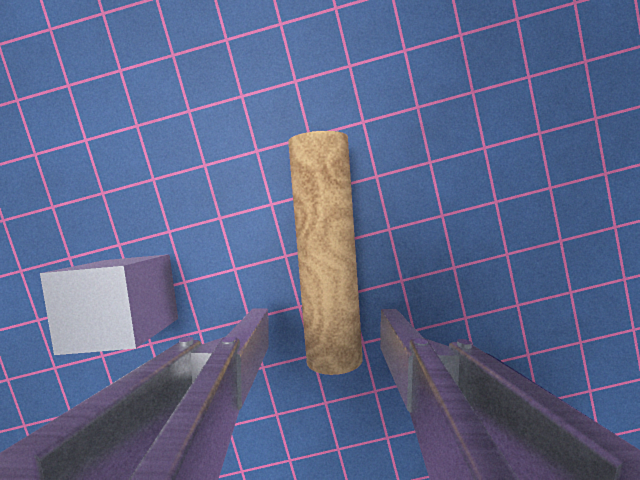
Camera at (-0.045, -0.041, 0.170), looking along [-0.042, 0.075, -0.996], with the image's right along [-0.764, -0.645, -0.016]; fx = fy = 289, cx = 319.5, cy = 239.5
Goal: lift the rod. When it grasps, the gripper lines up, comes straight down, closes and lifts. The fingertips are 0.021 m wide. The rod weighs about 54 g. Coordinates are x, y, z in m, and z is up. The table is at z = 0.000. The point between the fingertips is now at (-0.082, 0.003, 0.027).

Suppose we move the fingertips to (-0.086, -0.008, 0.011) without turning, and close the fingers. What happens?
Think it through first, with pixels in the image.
Open fingertips: (292, 307) and (394, 307)
Their height above the table: 0.011 m
Way in: clear.
The fingers overlap it by 0.020 m from their tips.
Width at the pads: 0.033 m
Once gripped, the pads press on it head-on.
Weight: about 54 g
Center of mass: (326, 253), 0.031 m horizontally from the middle of where it's gripped
The pads can hold that.
Answer: It's held firmly, and lifts cleanly.
